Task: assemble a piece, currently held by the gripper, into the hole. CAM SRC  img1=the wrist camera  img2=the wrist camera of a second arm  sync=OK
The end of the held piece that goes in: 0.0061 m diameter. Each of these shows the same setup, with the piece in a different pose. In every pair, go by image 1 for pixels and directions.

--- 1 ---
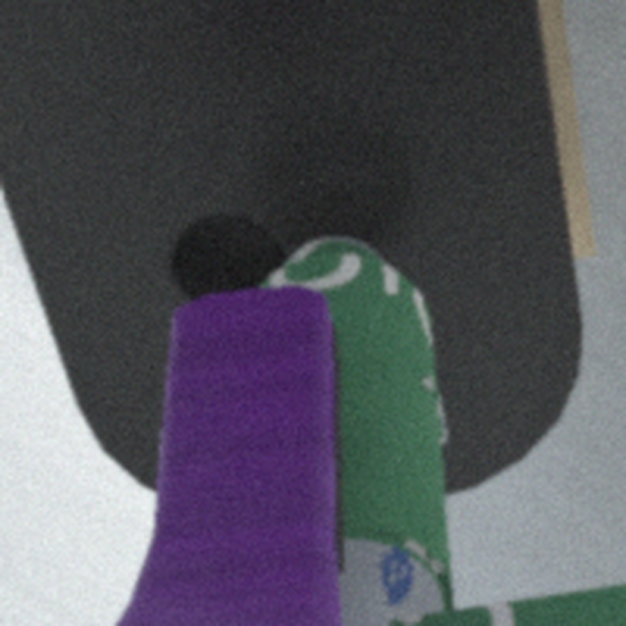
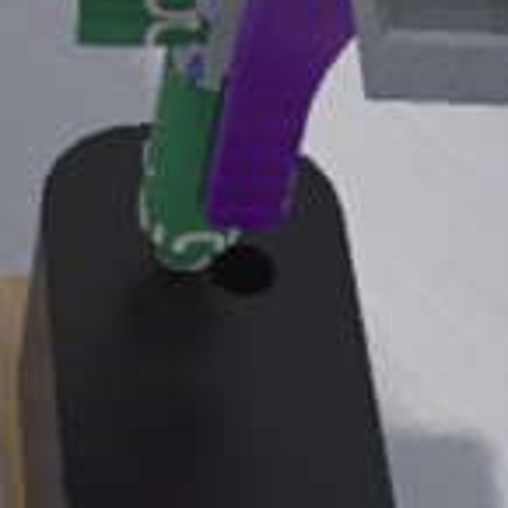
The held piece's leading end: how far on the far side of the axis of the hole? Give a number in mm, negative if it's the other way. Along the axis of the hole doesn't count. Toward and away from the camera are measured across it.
-1.0

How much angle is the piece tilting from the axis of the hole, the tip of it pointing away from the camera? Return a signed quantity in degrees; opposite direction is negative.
-2

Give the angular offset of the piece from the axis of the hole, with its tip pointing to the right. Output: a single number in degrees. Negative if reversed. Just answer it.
0

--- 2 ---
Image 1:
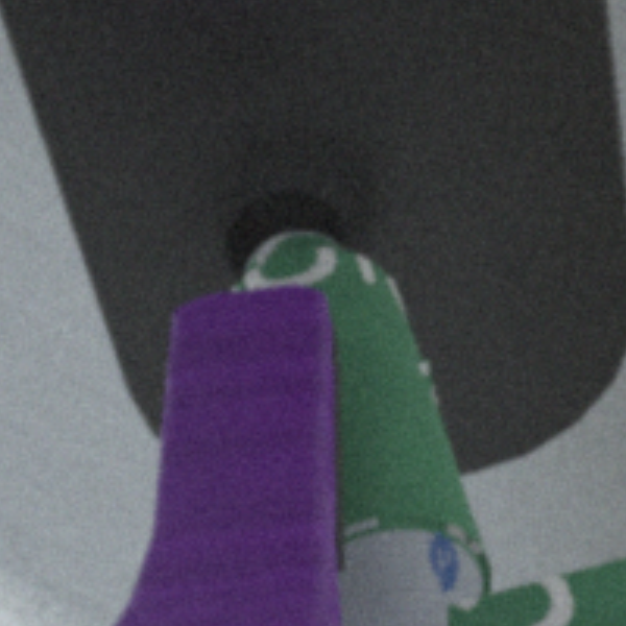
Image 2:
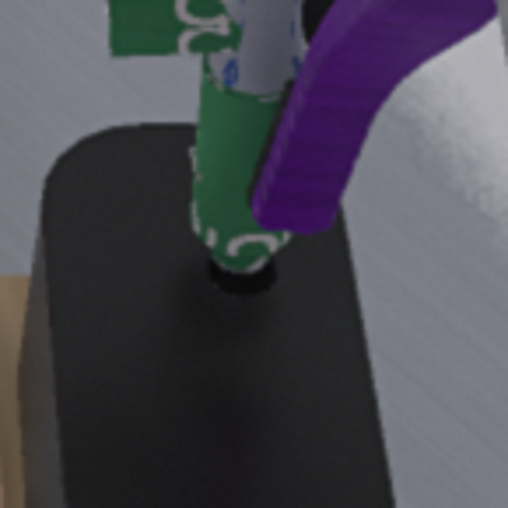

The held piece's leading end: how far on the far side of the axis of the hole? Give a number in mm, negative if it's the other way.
1.2

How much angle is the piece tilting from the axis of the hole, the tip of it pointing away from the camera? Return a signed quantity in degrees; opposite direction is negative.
-2

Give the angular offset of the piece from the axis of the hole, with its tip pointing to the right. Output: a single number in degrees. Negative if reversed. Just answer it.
-5

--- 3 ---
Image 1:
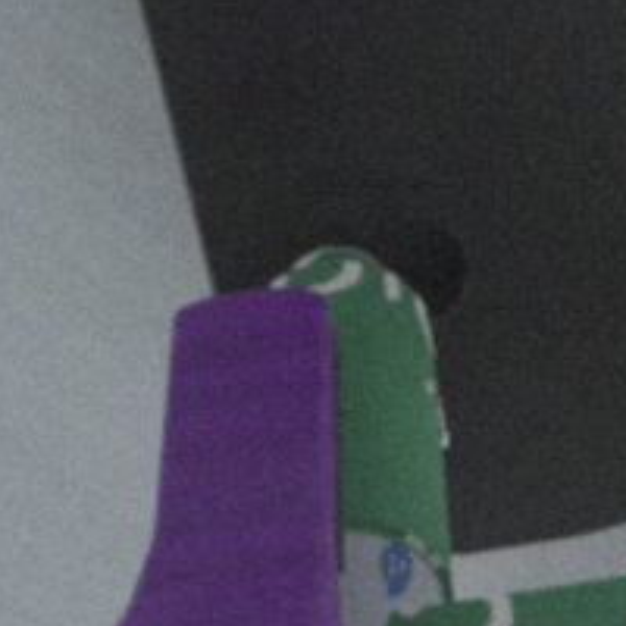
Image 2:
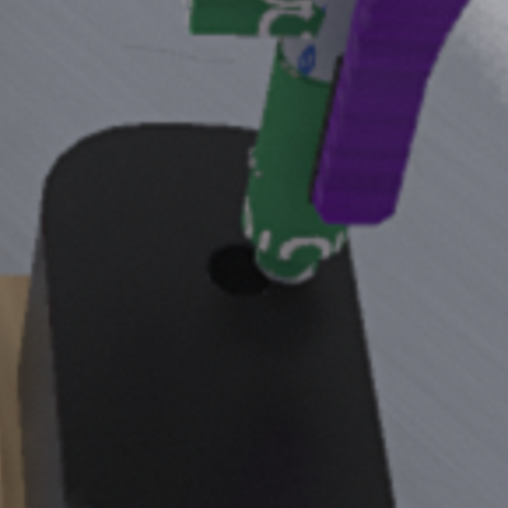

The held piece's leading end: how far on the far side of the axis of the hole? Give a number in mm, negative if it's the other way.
0.1

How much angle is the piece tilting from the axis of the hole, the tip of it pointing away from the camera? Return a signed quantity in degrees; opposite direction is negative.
-8

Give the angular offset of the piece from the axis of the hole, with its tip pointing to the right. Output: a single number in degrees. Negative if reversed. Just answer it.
0

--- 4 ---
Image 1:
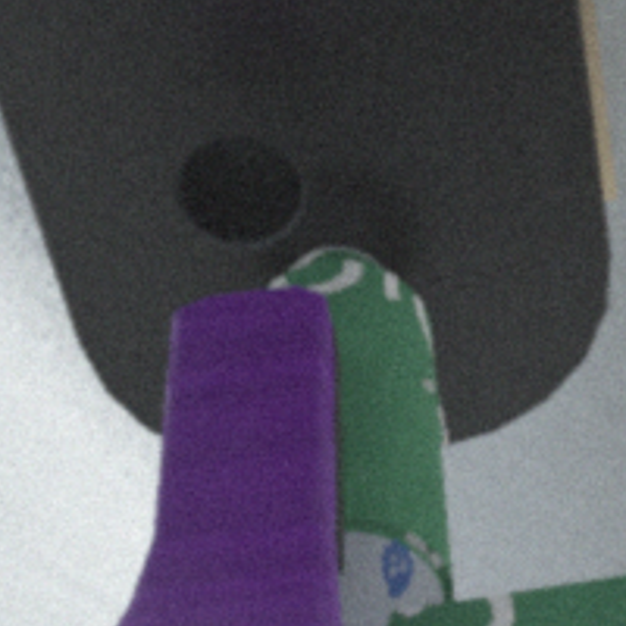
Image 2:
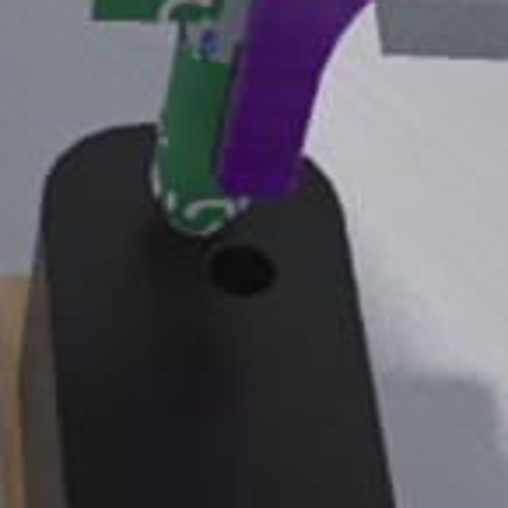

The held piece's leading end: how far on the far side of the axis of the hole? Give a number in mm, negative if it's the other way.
6.1

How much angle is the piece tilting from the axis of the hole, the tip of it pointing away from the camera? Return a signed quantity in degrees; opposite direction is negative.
0

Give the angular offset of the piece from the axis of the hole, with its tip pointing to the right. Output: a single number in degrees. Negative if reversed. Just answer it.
0

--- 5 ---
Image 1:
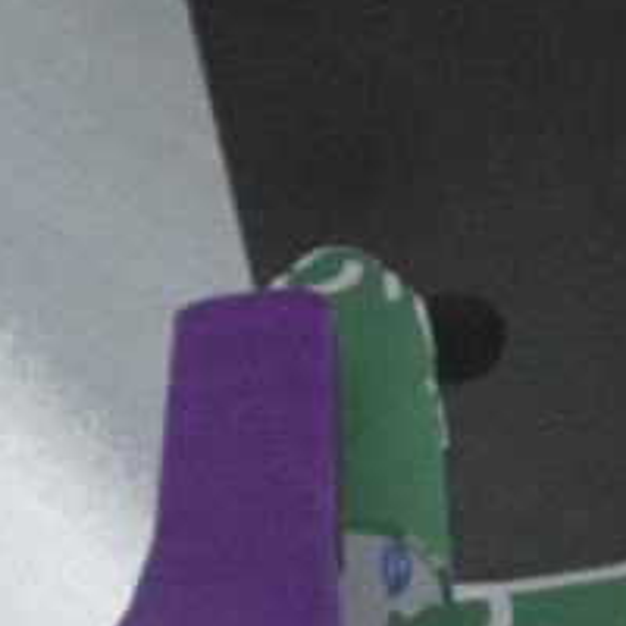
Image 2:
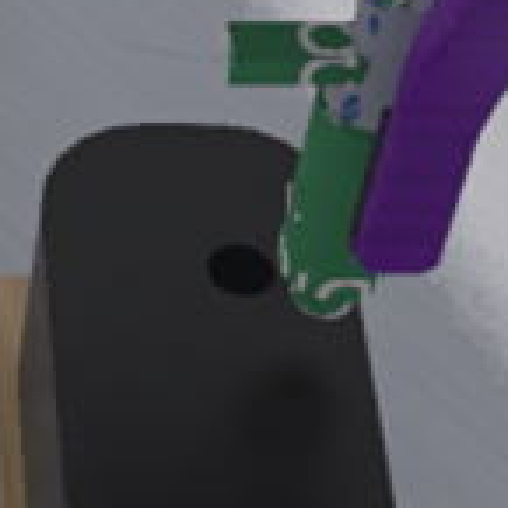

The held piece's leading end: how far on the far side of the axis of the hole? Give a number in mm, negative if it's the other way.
-8.4

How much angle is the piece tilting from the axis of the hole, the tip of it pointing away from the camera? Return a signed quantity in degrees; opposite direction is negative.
-3

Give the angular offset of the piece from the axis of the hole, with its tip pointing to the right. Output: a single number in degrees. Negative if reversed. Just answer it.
0
